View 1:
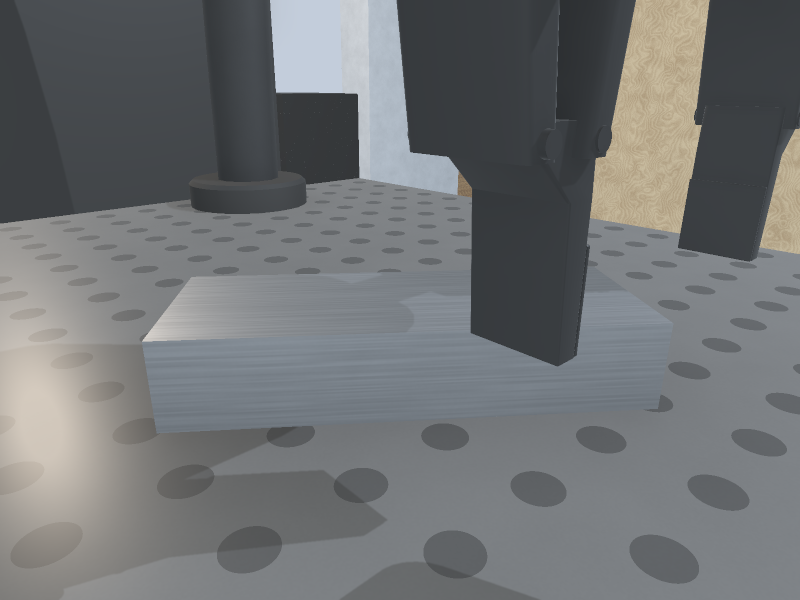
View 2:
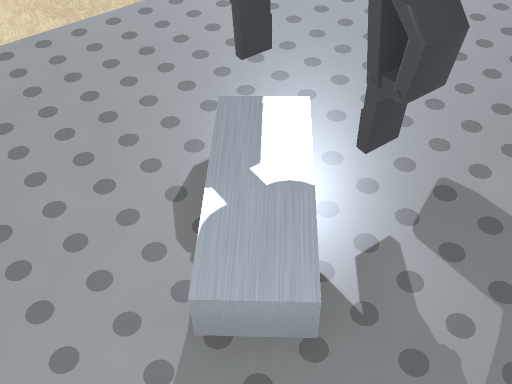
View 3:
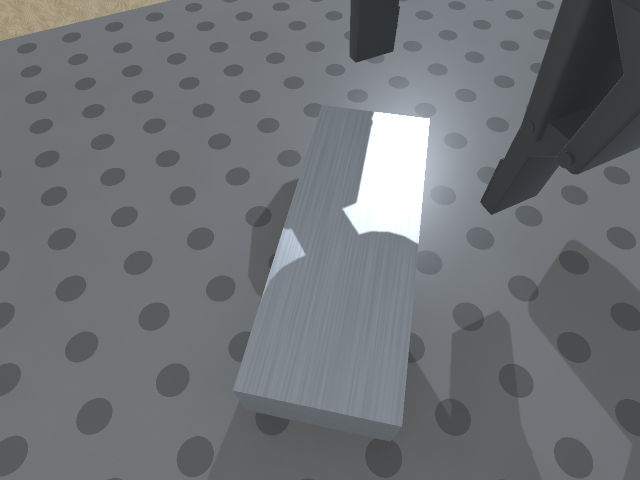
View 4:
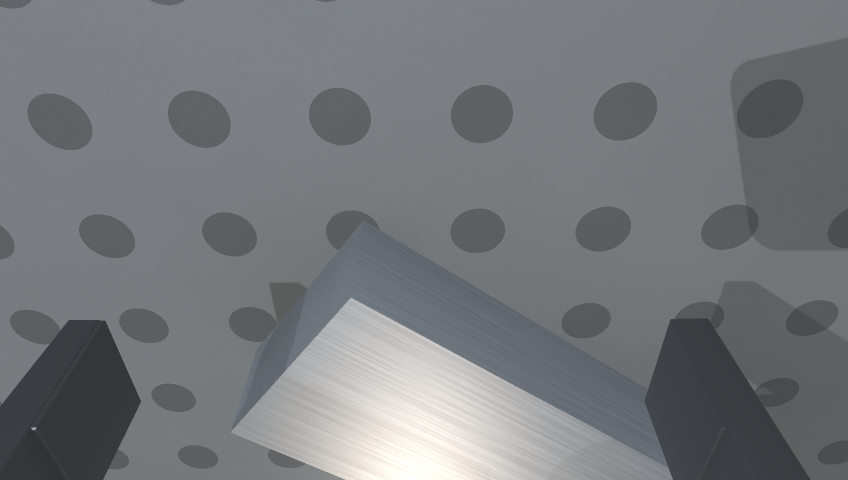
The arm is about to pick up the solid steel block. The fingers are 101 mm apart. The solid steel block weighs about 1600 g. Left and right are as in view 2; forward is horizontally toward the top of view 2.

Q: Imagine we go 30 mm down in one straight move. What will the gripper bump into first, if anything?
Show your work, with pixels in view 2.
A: Path of the gripper's tip: [309, 92] to [306, 134]
Height above the table: 37 mm to 7 mm
Nothing is in the way.
Answer: Nothing
